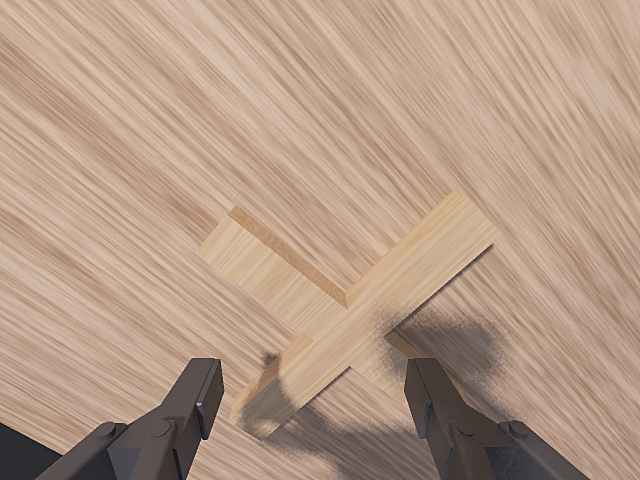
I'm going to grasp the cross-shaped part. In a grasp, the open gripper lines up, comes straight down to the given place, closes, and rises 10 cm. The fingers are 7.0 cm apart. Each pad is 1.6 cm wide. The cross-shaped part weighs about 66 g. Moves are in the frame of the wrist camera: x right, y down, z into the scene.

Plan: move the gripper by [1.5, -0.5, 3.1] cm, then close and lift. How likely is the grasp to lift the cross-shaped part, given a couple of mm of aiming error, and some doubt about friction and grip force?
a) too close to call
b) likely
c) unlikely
a

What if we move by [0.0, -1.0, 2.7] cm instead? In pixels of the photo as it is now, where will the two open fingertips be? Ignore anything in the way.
[241, 328] and [389, 328]

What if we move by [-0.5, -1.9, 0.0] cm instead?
[210, 325] and [392, 325]

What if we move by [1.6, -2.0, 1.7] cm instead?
[272, 311] and [430, 311]

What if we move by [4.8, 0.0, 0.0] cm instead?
[349, 374] and [530, 374]

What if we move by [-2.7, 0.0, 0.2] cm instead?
[154, 372] and [334, 372]

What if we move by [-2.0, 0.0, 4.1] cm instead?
[209, 339] and [344, 339]
